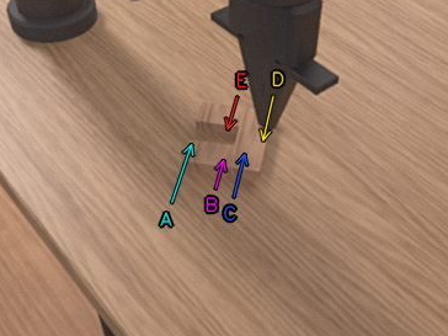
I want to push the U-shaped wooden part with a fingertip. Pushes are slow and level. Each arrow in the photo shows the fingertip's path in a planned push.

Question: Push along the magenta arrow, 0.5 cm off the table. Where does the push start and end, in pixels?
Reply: From (215, 188) to (223, 160)

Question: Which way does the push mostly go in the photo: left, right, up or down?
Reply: up

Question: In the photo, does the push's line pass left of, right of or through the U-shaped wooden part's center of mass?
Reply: Through it

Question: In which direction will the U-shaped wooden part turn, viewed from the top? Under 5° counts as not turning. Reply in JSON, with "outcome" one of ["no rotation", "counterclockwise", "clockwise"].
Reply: {"outcome": "no rotation"}
